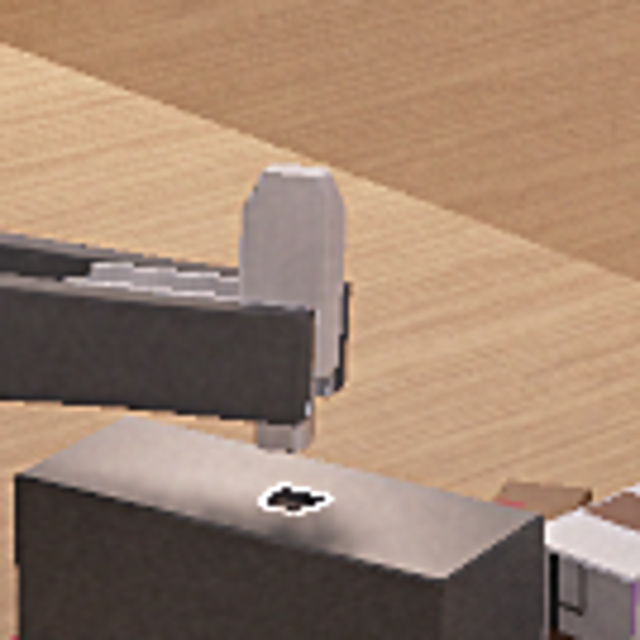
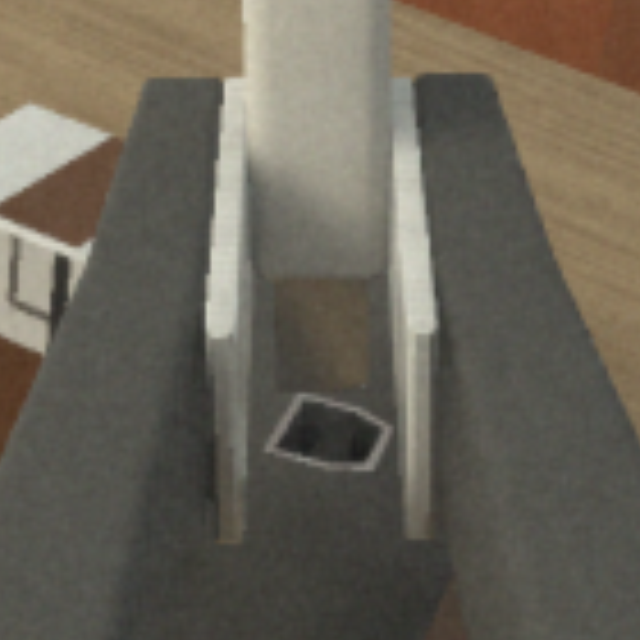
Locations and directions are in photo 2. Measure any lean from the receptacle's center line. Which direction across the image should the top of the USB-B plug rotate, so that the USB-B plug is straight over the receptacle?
Right
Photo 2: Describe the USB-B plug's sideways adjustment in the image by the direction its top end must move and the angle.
Right, 8°
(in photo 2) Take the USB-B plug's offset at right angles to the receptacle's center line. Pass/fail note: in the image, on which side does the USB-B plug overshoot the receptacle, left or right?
Left
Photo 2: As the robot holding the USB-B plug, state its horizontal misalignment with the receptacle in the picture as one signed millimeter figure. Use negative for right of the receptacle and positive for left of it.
+1.7 mm
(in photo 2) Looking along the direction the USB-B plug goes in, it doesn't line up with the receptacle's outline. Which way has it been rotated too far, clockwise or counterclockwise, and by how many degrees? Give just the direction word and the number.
counterclockwise 18
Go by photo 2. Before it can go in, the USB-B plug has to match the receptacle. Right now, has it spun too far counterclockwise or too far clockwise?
counterclockwise
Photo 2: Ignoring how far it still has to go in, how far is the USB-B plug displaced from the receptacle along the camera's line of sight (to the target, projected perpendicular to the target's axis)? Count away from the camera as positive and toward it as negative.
-2.4 mm
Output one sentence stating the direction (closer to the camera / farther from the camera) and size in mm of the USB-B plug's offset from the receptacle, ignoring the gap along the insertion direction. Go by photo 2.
The USB-B plug is 2.4 mm closer to the camera.
